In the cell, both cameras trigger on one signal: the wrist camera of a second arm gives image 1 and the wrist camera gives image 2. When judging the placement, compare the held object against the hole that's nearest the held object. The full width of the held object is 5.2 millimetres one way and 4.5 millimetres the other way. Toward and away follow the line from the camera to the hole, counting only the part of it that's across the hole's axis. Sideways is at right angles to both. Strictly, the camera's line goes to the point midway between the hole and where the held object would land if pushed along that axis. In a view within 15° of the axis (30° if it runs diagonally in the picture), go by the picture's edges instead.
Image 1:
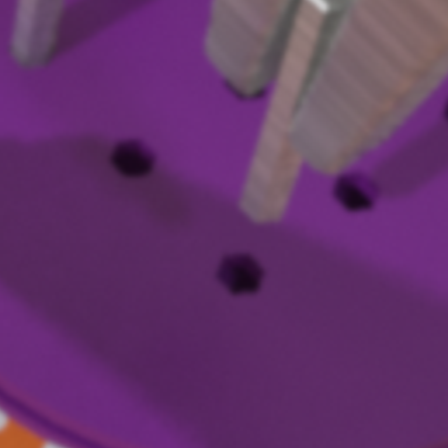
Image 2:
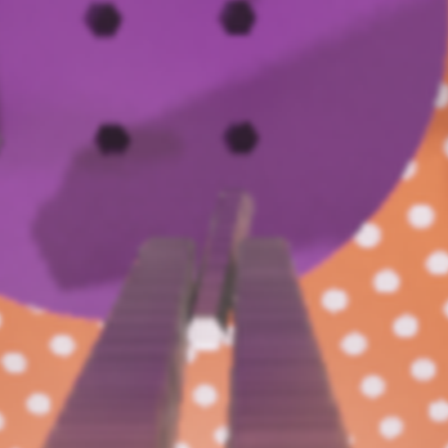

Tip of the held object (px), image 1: [263, 204]
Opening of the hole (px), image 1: [240, 273]
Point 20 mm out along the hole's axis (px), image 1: [280, 189]
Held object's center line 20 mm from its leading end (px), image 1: [299, 94]
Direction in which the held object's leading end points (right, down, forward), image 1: [0.03, 0.47, 0.88]
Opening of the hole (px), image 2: [240, 138]
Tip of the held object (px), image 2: [235, 201]
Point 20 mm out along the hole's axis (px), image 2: [236, 195]
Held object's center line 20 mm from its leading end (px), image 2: [219, 269]
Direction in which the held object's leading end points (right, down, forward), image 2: [0.08, -0.52, 0.85]
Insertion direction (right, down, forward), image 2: [0.01, -0.52, 0.85]
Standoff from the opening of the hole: 18.3 mm
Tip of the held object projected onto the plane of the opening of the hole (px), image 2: [238, 149]
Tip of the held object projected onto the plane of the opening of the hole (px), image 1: [227, 280]

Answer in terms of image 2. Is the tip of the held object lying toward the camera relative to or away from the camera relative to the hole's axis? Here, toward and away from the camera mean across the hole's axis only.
Away

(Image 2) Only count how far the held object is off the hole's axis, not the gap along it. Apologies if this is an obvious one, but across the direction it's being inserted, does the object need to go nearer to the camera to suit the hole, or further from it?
nearer

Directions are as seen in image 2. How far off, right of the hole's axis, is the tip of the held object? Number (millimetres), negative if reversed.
-0.1

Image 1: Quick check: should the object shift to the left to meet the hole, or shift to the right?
It should shift to the right.
